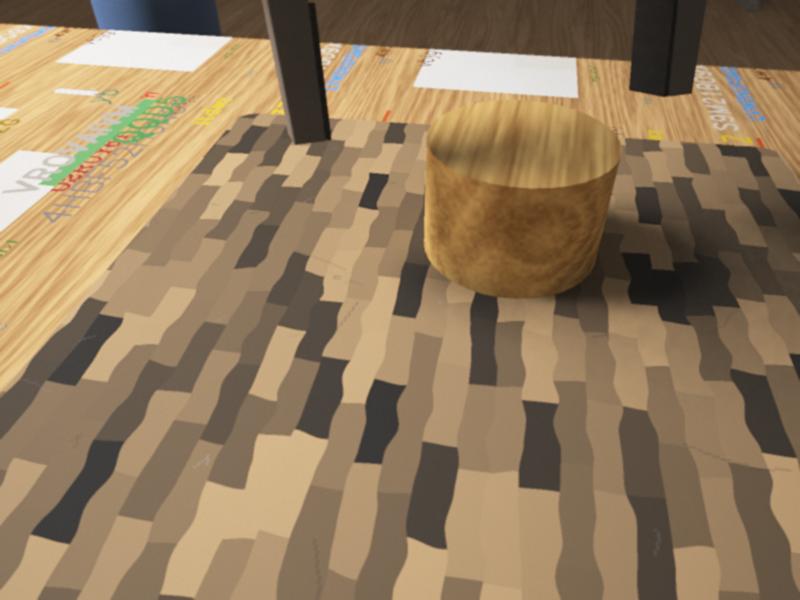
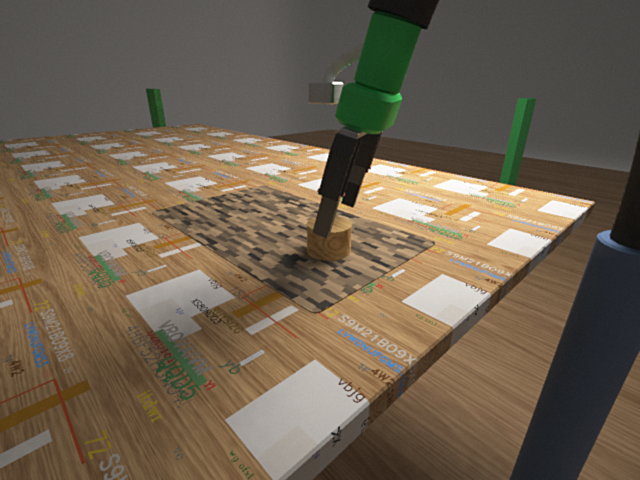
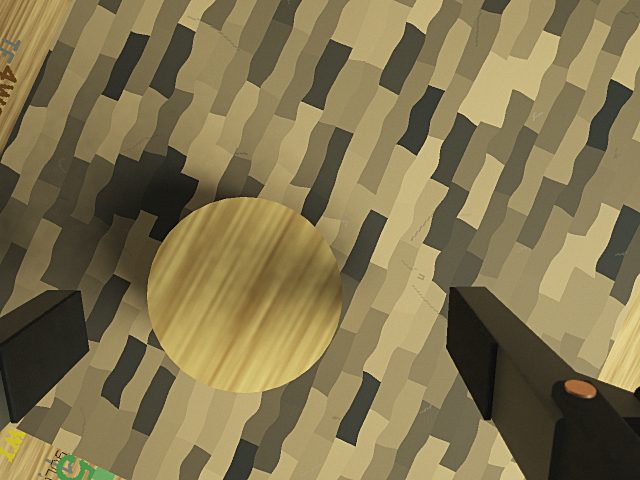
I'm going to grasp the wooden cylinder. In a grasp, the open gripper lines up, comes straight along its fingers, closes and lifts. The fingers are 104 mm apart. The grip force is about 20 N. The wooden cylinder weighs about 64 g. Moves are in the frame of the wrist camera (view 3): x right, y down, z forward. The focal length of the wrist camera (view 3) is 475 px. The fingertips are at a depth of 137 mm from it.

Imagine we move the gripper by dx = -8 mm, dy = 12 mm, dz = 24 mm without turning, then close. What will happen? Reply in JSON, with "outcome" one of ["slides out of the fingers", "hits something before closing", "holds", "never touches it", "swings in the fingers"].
{"outcome": "holds"}

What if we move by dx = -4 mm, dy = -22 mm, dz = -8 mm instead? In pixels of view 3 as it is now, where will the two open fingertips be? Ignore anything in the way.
[55, 246] and [439, 242]
